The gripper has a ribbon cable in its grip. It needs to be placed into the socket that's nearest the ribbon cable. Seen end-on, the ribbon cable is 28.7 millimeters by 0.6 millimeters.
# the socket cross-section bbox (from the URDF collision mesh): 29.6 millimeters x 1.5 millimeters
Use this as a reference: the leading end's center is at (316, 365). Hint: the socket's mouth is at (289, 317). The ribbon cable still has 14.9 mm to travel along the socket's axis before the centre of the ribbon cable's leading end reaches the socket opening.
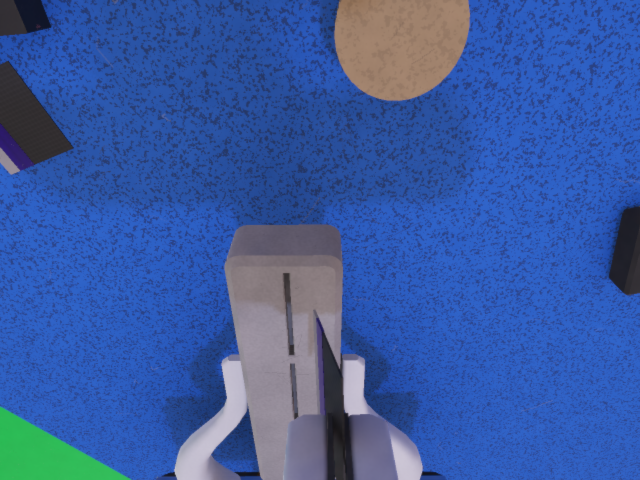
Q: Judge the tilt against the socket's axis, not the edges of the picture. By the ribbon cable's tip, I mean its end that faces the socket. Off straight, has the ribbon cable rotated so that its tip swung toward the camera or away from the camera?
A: Away from the camera
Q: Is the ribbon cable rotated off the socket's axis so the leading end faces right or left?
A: left
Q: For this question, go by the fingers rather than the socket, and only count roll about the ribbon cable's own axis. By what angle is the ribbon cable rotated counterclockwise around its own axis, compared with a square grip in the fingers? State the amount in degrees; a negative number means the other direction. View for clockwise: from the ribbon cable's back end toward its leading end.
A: 2
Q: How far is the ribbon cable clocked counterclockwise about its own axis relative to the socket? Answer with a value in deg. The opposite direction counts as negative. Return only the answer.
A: 0
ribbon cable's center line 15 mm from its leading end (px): (330, 407)
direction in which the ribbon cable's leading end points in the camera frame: [-0.19, -0.28, 0.94]
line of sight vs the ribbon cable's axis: 35 degrees
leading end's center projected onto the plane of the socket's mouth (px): (317, 319)
